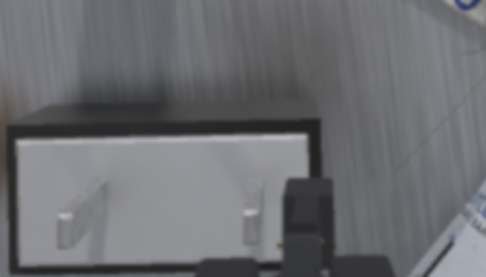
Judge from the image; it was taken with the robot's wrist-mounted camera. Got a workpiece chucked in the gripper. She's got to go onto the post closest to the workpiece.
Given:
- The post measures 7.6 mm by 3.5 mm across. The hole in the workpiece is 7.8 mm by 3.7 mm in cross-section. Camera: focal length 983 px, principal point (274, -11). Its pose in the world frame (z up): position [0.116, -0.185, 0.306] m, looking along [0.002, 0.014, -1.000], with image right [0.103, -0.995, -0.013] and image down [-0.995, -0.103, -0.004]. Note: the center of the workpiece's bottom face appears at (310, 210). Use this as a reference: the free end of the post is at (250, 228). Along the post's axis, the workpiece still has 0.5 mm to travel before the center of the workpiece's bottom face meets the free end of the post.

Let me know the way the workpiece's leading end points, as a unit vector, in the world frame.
[-0.01, -0.05, -1.00]
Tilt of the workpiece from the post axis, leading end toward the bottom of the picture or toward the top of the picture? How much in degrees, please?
Down, 1°
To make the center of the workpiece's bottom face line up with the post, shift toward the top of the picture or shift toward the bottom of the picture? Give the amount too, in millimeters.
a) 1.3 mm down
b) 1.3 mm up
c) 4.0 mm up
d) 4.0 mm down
d
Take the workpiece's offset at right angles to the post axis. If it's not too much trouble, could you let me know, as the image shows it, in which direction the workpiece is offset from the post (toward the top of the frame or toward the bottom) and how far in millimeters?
Toward the top of the frame, 4.0 mm
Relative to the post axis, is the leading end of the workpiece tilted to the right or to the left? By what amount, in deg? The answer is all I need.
Right, 3°
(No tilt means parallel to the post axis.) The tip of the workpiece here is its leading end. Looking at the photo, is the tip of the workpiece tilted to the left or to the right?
To the right.
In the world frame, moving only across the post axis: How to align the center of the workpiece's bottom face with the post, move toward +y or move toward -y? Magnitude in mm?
+y, 12.4 mm
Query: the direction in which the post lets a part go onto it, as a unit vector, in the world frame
[0.00, 0.00, -1.00]
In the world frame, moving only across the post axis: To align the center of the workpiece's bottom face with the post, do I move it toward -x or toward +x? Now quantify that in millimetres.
-x, 5.3 mm
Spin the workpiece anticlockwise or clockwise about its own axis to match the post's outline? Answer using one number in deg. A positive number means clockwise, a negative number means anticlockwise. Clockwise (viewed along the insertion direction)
0
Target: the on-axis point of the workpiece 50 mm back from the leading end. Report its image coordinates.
(303, 273)
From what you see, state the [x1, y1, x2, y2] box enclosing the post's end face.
[243, 212, 257, 245]
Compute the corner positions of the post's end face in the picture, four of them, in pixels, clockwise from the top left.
(243, 212), (257, 212), (257, 244), (244, 245)
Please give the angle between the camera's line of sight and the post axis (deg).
14°
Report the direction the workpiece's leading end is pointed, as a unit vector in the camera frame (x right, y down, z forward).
[0.06, 0.02, 1.00]
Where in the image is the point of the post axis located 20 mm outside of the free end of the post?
(247, 253)
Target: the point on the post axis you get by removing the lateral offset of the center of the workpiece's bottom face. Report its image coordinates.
(250, 229)
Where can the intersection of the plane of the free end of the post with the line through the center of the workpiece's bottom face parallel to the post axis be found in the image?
(310, 210)
